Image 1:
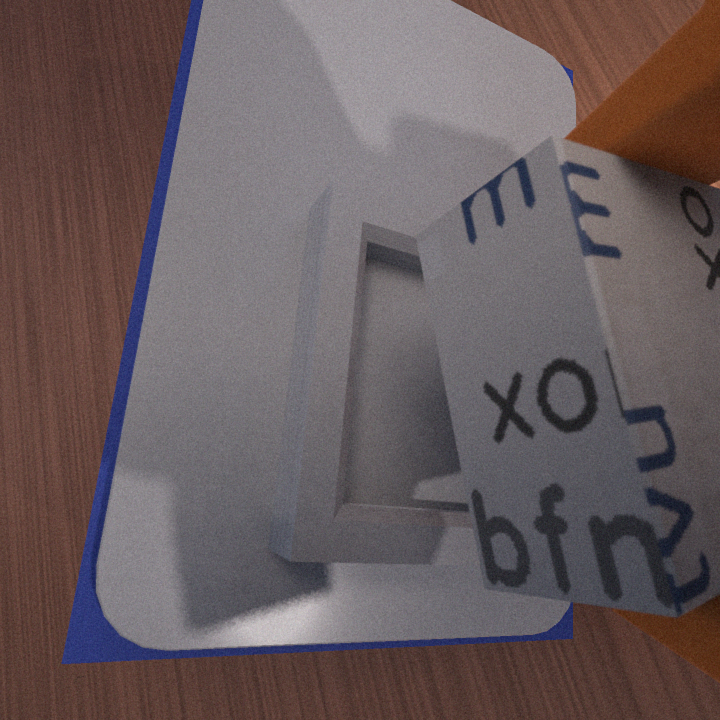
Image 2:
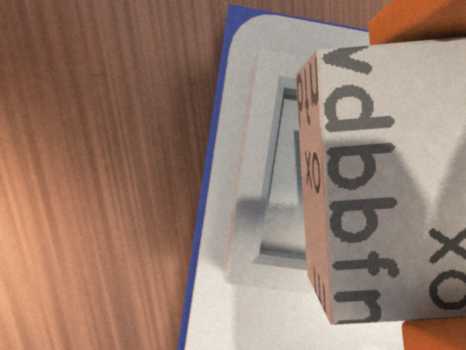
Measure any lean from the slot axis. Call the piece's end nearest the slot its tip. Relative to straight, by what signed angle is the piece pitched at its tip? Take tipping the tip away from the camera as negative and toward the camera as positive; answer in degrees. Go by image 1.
+7°
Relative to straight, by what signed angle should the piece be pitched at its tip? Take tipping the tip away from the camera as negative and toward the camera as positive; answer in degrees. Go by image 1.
-7°
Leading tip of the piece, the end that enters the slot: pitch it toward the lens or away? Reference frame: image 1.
Away
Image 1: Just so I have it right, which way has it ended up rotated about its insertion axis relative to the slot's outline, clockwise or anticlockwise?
Anticlockwise
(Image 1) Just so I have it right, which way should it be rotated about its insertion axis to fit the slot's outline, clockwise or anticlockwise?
Clockwise
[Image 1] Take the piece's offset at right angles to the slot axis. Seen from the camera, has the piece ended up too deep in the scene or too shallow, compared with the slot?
Too shallow
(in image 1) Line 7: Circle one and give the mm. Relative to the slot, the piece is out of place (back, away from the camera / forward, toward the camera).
Forward, toward the camera, 2 mm
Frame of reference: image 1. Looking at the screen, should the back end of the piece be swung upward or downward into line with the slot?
downward
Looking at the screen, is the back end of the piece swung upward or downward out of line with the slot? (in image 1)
upward
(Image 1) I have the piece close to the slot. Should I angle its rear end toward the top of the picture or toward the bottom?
Bottom
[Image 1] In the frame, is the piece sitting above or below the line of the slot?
Below
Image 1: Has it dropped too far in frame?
Yes
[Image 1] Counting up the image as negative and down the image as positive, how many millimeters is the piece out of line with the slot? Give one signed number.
+3 mm
